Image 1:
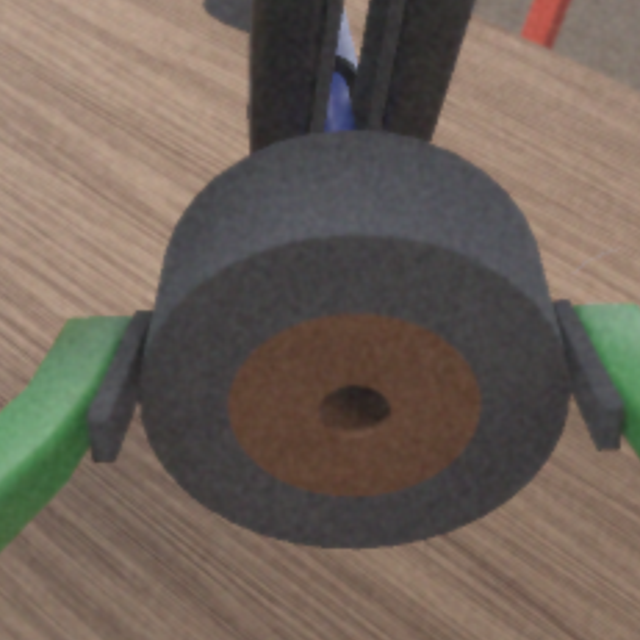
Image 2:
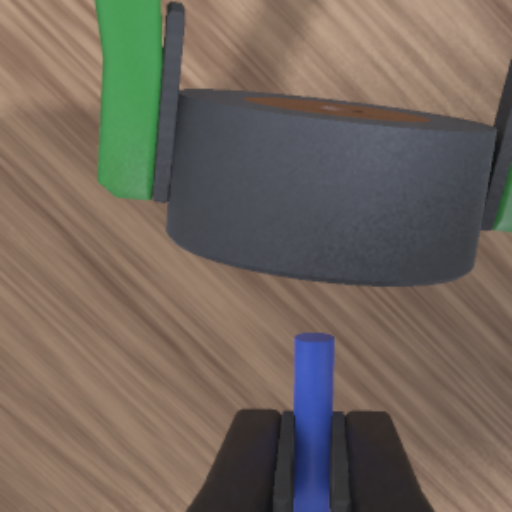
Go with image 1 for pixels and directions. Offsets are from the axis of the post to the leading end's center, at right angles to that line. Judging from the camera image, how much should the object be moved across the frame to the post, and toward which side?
1.6 mm toward the right
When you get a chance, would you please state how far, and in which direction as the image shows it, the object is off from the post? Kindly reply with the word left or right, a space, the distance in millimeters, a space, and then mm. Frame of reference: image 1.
left 1.6 mm
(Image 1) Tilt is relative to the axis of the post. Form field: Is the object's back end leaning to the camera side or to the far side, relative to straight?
The back end leans 2° to the camera side.
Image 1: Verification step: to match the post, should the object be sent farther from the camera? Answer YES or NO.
NO
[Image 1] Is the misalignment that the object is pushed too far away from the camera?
Yes
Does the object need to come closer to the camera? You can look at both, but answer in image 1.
Yes.
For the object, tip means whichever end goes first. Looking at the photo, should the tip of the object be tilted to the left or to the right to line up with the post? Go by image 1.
To the left.
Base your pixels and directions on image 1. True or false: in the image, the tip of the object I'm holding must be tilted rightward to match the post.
False
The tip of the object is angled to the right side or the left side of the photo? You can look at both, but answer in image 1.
It is angled to the right side.
